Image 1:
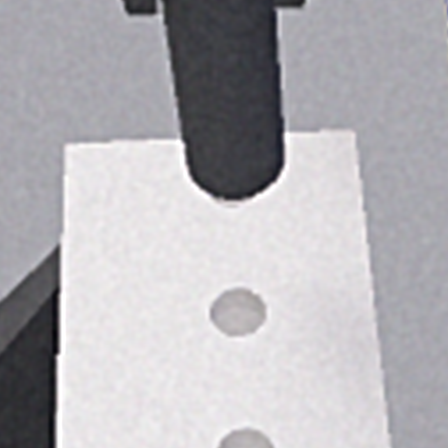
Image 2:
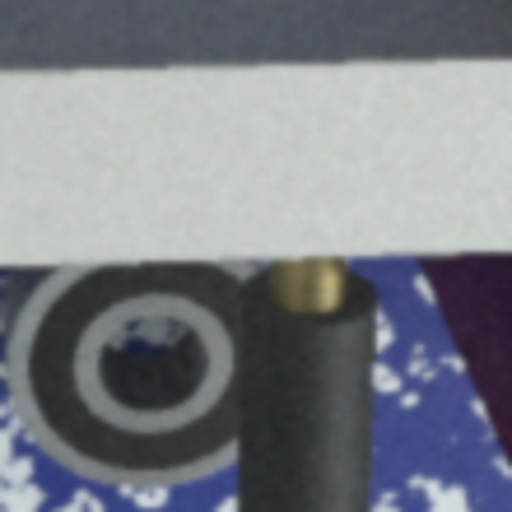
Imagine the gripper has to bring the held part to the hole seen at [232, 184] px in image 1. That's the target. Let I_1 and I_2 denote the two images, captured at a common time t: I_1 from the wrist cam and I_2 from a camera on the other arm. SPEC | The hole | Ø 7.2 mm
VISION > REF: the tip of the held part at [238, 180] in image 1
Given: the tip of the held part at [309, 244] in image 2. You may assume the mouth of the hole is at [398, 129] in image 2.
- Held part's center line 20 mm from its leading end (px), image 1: [227, 82]
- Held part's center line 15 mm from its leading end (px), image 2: [305, 392]
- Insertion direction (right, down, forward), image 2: [-0.01, -0.90, -0.44]
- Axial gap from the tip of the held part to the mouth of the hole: 11 mm
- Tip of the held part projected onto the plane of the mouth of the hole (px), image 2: [310, 128]
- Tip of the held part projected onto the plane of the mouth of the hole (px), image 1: [239, 231]
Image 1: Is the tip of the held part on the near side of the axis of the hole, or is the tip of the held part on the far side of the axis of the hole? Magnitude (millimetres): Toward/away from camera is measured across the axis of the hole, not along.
8 mm to the near side
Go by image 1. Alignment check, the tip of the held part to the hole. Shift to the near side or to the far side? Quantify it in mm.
8 mm to the far side
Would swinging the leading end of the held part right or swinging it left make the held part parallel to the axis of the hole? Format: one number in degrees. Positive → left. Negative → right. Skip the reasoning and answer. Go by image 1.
2
